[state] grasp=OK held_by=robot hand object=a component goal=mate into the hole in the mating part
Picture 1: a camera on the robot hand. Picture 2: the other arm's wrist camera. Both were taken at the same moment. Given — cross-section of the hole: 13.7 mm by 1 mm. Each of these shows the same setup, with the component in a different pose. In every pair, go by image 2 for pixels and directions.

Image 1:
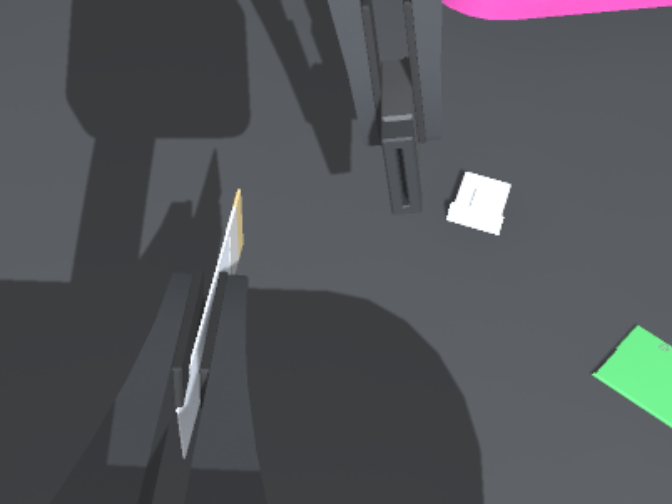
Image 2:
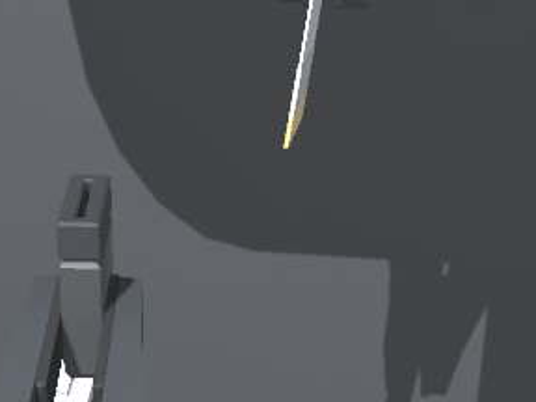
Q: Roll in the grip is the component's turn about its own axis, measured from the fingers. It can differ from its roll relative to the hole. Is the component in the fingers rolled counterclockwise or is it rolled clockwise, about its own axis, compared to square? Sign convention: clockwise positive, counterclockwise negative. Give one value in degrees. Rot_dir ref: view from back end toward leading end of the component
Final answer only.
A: 0
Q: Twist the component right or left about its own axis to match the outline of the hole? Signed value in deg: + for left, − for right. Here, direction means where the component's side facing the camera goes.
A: -10
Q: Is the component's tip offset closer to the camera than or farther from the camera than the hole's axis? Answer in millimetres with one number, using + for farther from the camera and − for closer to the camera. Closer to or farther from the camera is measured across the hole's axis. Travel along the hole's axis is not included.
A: -6.1
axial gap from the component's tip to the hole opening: 12.0 mm

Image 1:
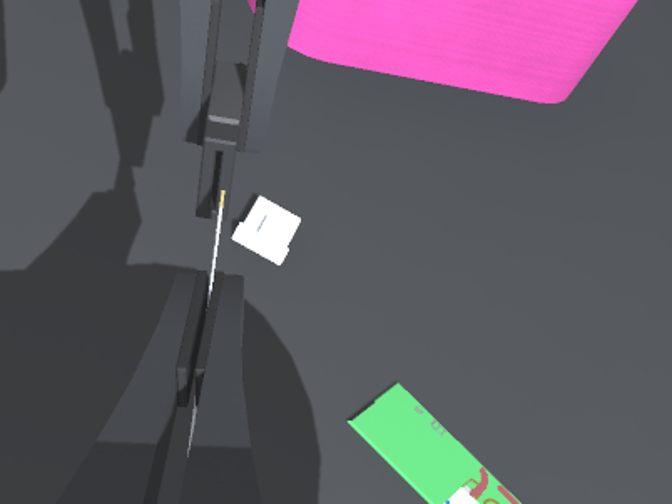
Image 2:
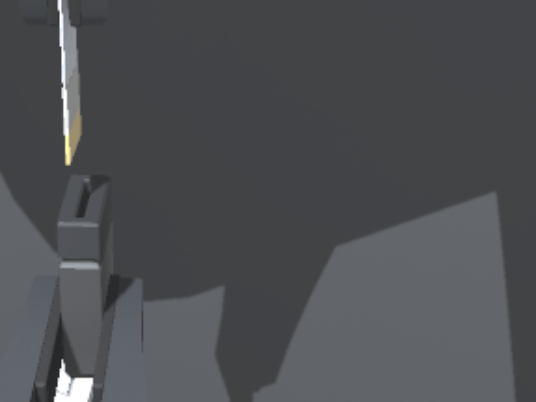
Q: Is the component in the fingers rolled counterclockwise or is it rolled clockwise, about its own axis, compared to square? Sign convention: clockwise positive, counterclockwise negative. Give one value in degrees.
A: 8
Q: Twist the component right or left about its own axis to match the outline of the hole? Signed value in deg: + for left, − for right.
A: -1
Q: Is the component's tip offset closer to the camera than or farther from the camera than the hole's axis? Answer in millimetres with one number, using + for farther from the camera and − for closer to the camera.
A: 2.9
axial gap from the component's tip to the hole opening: 6.0 mm

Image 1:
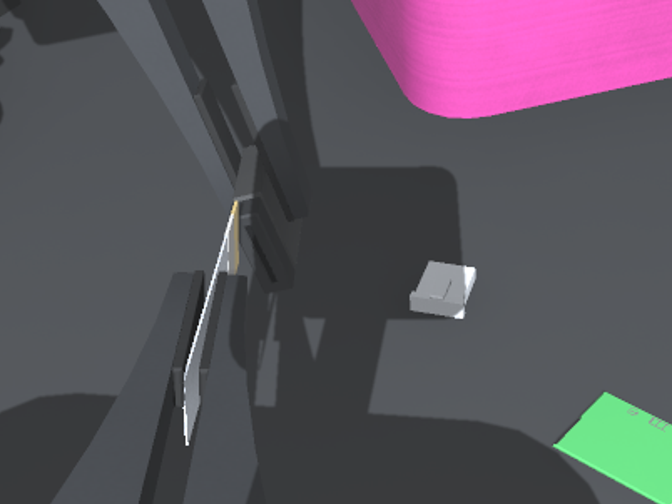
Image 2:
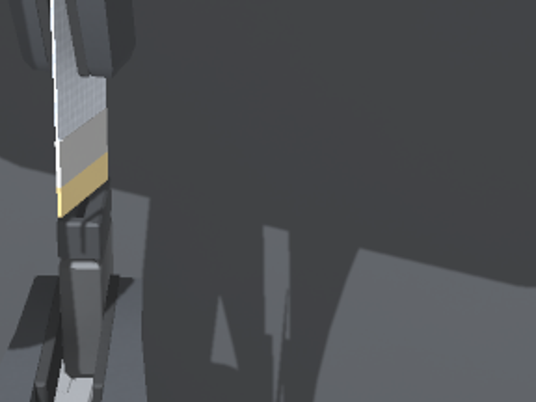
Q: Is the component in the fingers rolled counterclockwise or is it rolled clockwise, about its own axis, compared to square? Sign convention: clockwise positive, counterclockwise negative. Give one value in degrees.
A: 0
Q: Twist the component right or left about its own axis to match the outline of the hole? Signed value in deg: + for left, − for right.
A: -21
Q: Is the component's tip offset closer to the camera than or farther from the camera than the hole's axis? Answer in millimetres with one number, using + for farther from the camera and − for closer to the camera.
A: -8.5
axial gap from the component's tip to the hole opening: 3.4 mm

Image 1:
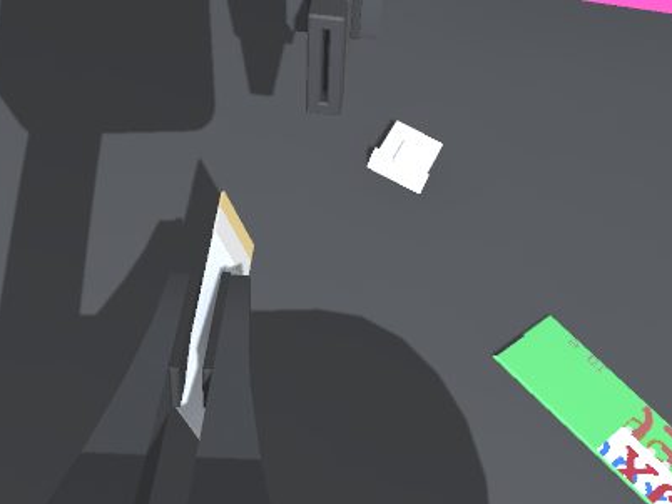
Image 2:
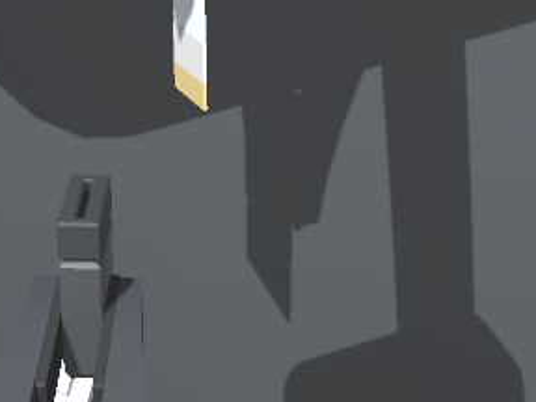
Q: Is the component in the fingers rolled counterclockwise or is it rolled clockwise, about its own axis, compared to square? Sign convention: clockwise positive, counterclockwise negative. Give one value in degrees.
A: -22
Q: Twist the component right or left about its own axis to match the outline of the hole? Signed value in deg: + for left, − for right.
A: 22
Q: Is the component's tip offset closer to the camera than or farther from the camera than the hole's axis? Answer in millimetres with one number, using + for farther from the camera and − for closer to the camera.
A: 28.4
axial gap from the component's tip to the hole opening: 5.3 mm

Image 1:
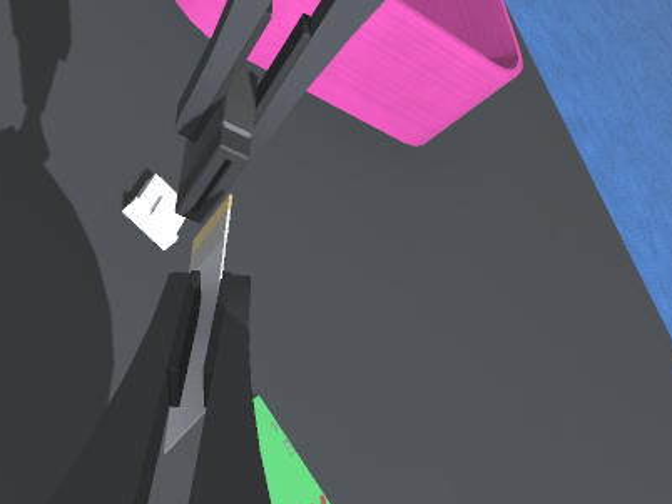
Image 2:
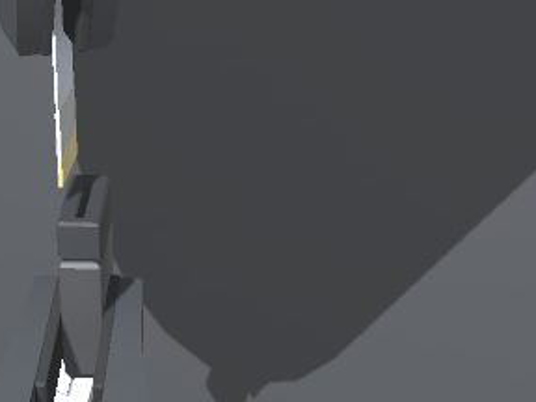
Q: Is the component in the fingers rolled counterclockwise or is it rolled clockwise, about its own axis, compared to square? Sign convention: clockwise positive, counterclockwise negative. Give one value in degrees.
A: 31
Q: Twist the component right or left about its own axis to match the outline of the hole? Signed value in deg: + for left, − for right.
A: -3
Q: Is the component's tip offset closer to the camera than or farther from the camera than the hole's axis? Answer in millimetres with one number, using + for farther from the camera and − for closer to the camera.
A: 4.4
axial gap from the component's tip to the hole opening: 2.3 mm

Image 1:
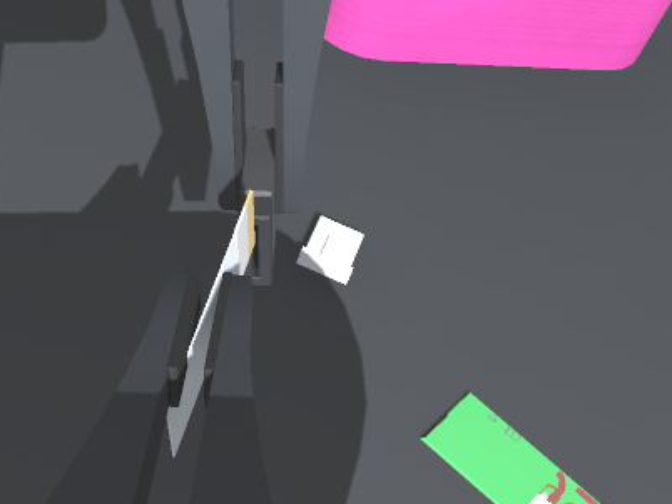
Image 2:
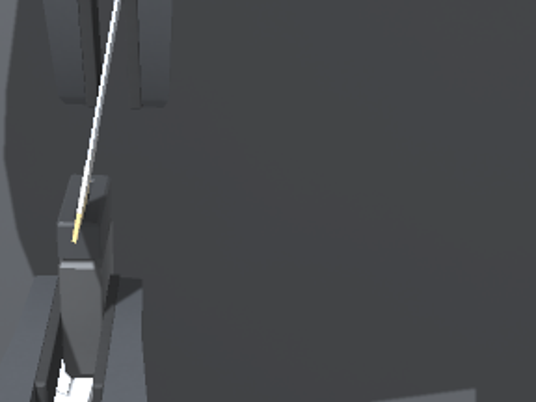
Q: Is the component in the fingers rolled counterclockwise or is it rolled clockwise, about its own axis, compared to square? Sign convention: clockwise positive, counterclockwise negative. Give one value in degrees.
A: 0
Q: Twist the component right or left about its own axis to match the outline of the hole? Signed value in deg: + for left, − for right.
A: 0
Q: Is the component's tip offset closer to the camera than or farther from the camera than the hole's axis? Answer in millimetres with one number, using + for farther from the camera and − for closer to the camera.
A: -9.4
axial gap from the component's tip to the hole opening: 0.2 mm
